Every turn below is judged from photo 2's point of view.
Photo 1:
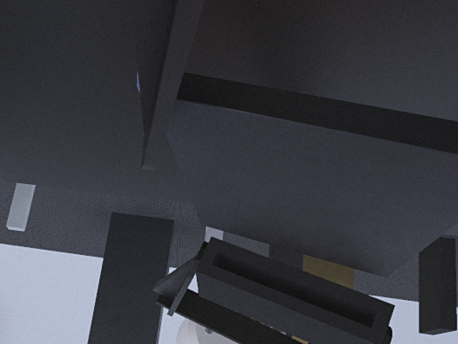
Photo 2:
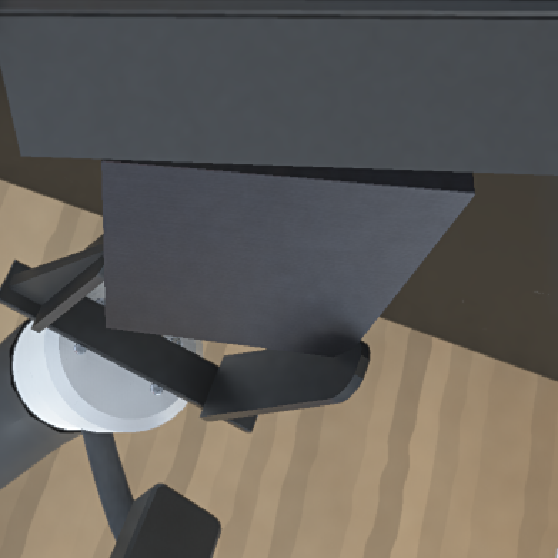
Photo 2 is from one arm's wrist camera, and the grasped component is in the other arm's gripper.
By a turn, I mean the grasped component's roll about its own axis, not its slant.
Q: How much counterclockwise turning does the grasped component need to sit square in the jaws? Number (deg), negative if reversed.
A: -15
